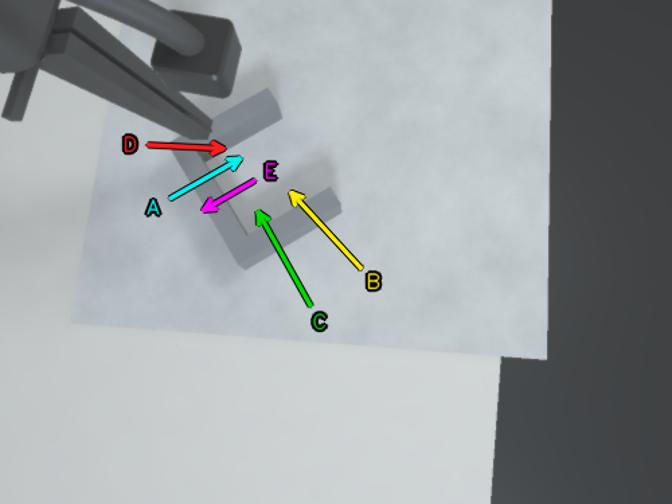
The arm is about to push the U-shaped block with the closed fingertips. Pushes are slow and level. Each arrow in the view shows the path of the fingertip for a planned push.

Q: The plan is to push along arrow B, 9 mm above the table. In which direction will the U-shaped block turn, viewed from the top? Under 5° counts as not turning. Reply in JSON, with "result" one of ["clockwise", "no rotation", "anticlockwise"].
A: {"result": "anticlockwise"}
